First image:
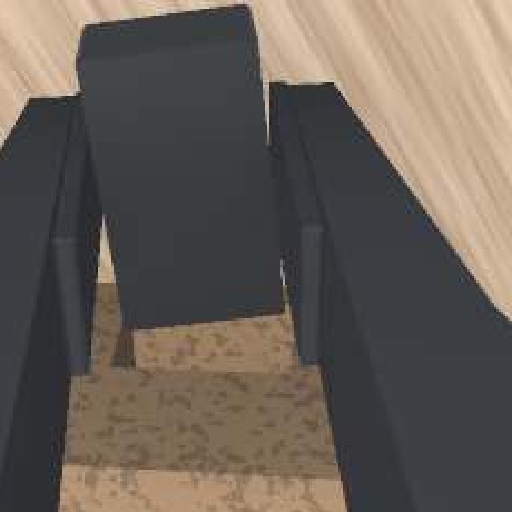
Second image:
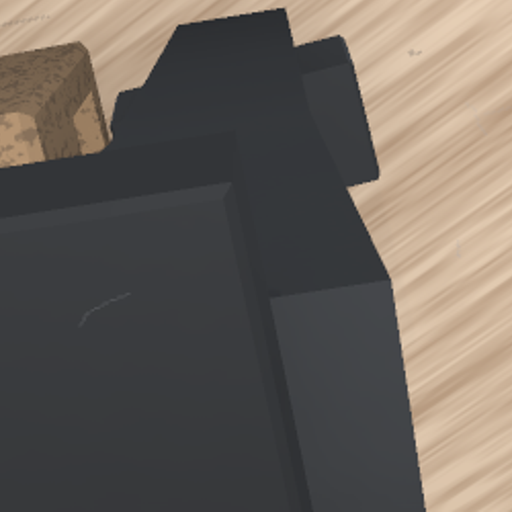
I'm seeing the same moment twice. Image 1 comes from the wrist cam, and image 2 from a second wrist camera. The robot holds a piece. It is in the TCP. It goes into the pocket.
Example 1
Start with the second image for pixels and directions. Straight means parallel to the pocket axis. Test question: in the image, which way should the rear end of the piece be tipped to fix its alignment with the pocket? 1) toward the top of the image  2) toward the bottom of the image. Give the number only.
2

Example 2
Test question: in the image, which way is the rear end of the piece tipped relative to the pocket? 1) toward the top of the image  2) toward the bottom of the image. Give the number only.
1

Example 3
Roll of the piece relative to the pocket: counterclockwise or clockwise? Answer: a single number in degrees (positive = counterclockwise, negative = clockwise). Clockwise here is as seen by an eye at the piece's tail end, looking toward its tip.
+9

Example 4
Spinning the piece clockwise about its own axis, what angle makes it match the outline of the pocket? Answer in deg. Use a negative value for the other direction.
+9

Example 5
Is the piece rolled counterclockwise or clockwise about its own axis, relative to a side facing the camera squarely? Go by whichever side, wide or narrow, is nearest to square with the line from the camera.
Counterclockwise

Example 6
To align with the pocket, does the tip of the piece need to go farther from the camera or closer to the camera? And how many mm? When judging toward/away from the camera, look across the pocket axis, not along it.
1 mm closer

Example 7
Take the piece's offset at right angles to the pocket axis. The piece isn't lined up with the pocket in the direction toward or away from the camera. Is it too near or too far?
Too far
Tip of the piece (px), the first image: (203, 300)
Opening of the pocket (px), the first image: (204, 335)
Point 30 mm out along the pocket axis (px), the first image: (191, 140)
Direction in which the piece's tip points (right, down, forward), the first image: [0.14, 0.88, 0.45]
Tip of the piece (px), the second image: (131, 165)
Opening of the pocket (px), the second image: (99, 172)
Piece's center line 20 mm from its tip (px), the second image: (249, 134)
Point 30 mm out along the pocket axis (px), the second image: (280, 139)
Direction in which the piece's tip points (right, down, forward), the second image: [-0.97, 0.25, 0.02]
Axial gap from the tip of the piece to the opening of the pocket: 5 mm
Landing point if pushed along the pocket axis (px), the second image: (100, 170)
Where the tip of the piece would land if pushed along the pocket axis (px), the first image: (205, 330)

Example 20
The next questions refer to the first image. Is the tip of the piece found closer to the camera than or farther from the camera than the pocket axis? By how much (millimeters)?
1 mm farther

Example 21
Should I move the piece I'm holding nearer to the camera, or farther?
I should move it nearer.

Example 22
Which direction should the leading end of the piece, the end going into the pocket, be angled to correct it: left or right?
left

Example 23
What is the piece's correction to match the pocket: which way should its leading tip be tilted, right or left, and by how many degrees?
Left, 4 degrees
